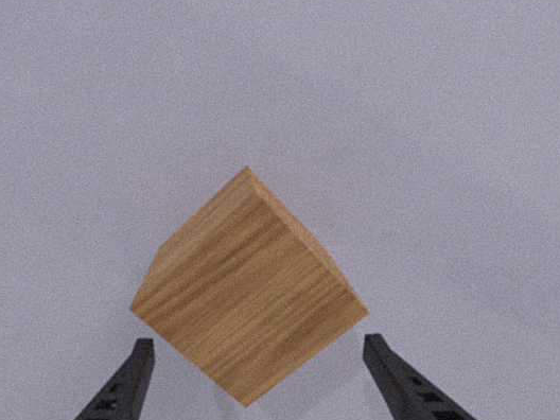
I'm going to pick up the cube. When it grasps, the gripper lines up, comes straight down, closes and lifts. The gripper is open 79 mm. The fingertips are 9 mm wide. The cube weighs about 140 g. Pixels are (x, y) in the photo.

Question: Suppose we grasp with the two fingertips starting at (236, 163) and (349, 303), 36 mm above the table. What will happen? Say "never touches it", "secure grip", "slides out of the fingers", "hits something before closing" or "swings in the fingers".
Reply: secure grip
